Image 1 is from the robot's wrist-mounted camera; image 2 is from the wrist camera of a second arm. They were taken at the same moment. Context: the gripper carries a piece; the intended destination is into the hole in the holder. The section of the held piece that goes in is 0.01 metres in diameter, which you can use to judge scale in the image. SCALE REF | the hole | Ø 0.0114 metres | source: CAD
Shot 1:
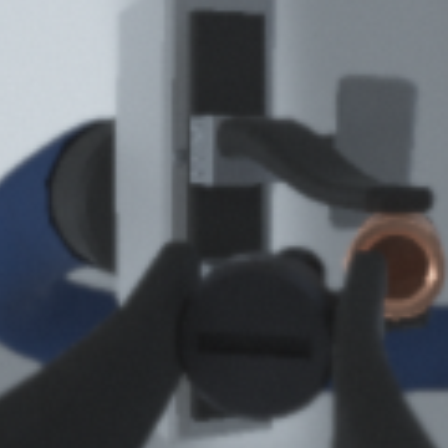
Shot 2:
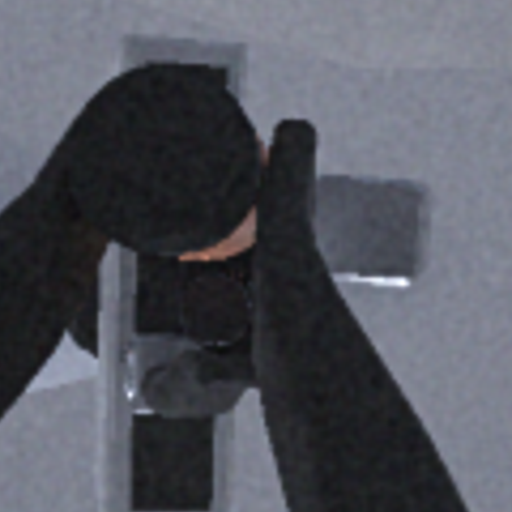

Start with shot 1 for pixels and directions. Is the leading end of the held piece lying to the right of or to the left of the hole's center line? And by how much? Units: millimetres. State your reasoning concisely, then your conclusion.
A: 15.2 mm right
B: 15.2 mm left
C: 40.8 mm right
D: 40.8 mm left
Tip at x=296, y=276, hole at x=395, y=268
Gap along the axis ≈ 11.4 mm
Pushed straight in, it lands at x=305, y=265
Its miss has a component of 90.1 px to the left
Scale that way ≈ 5.92 px/mm
Offset = 90.1 / 5.92 = 15.2 mm
Answer: B
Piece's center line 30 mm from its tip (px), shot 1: x=267, y=324
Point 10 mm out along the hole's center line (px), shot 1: x=394, y=278
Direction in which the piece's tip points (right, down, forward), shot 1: [0.08, -0.22, 0.97]
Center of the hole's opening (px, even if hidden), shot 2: x=208, y=188
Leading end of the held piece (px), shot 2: x=214, y=310
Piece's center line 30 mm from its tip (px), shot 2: x=231, y=300
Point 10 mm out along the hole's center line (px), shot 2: x=219, y=194
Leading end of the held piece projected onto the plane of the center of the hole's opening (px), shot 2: x=201, y=314
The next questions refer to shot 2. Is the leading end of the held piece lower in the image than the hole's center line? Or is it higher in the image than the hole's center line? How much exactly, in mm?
Lower, 15.2 mm
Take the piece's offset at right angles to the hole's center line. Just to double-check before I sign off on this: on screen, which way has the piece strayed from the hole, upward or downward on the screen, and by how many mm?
Downward, 15.2 mm
